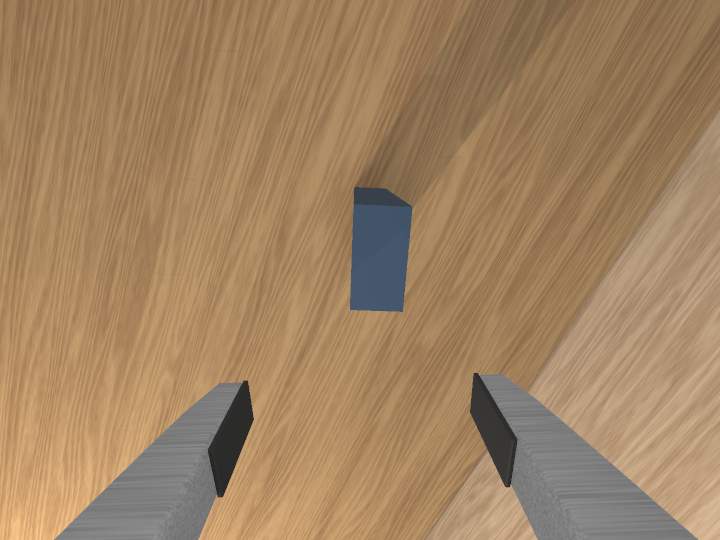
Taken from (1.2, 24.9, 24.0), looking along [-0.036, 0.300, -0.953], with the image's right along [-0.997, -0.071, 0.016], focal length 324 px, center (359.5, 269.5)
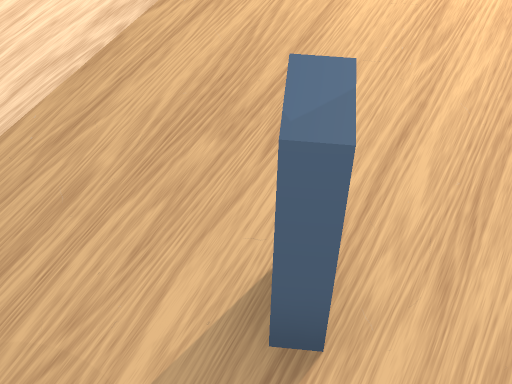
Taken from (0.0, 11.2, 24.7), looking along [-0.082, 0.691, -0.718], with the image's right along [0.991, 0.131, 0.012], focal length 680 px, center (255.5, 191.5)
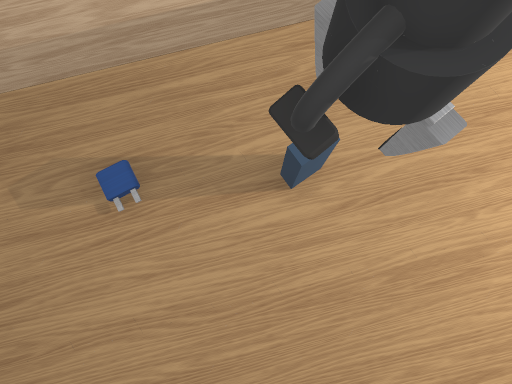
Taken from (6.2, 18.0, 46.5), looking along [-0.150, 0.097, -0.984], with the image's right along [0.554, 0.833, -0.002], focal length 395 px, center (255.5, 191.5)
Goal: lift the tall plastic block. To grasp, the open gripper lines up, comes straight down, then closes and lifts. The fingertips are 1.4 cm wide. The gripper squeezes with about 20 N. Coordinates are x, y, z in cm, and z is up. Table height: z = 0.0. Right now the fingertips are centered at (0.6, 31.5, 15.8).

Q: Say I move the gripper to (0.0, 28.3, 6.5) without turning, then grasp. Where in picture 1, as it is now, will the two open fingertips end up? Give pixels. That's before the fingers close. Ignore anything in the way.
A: (311, 235) and (433, 232)

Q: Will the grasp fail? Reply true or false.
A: false

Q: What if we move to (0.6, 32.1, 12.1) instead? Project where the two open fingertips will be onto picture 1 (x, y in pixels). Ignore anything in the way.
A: (278, 349) and (438, 344)

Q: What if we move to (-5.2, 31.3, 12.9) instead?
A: (420, 350) and (589, 345)
